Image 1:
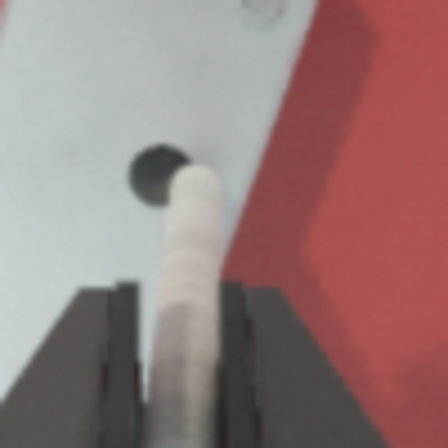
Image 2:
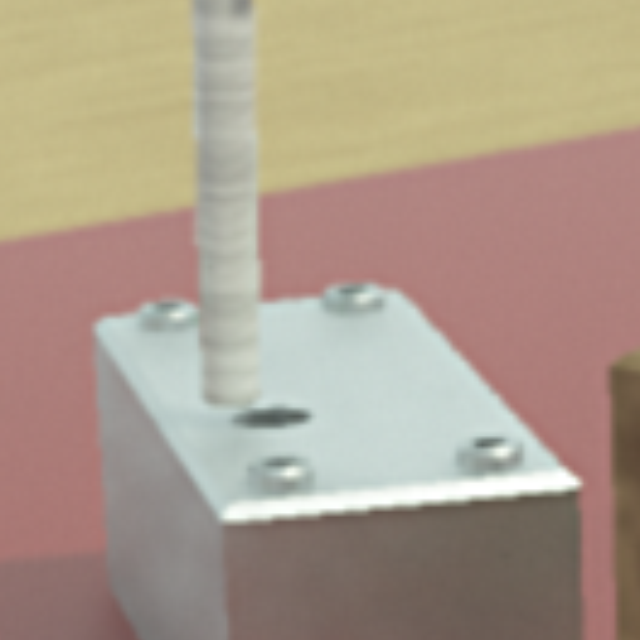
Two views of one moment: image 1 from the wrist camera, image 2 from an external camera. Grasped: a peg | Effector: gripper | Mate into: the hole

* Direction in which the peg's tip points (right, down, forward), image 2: [0.03, 0.95, 0.32]
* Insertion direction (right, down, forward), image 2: [0.06, 0.94, 0.34]
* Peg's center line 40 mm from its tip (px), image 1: (181, 393)
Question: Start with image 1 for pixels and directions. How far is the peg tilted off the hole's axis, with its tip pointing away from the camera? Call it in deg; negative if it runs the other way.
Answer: 0
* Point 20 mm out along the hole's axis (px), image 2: (259, 165)
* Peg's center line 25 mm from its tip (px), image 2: (224, 85)
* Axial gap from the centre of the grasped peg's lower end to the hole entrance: 1.5 mm
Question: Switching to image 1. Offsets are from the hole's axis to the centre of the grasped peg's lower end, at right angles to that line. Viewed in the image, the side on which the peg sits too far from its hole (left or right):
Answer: Right
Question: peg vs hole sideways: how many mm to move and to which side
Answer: 3.2 mm, left
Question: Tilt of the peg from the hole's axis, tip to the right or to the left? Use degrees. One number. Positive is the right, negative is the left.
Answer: +2
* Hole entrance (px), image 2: (271, 418)
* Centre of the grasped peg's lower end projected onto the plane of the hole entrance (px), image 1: (196, 181)
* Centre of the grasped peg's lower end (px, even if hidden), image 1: (197, 186)
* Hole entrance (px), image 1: (161, 176)
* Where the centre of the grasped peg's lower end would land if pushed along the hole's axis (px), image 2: (232, 423)
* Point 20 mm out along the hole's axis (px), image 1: (158, 258)
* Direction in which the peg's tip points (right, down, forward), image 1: [0.04, -0.29, 0.96]
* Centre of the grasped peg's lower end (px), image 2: (231, 404)
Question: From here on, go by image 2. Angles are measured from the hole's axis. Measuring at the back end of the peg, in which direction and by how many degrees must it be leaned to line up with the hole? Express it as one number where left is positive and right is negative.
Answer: +2°
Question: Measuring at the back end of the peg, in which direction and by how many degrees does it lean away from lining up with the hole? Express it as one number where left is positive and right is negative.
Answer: -2°
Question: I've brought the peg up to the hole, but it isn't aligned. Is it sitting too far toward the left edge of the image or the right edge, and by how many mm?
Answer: The left edge, 3.1 mm
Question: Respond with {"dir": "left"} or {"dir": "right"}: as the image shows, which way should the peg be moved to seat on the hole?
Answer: {"dir": "right"}
